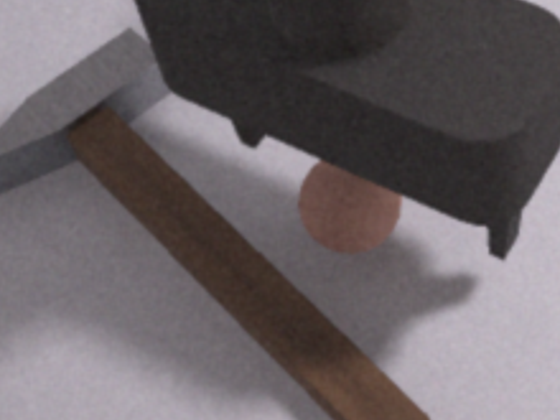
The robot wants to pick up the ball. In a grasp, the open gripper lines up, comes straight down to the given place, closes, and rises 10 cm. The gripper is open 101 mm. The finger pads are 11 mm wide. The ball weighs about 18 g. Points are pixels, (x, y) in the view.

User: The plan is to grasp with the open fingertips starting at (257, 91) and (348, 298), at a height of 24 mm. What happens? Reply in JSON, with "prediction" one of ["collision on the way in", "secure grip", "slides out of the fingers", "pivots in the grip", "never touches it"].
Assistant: {"prediction": "slides out of the fingers"}
